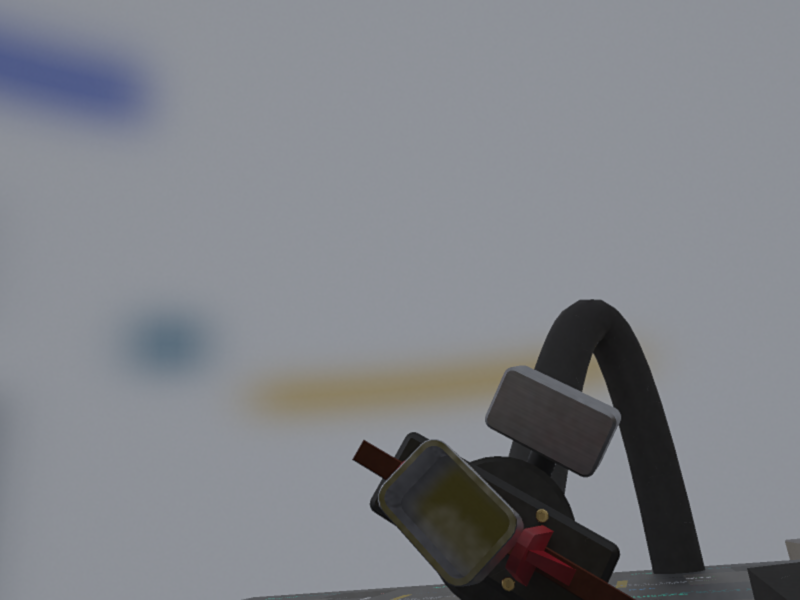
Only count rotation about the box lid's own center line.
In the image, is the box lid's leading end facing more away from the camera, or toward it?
toward

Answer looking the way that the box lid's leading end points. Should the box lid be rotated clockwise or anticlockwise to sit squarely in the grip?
clockwise

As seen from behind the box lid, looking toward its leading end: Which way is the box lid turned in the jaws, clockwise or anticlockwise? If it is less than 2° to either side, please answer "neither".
anticlockwise
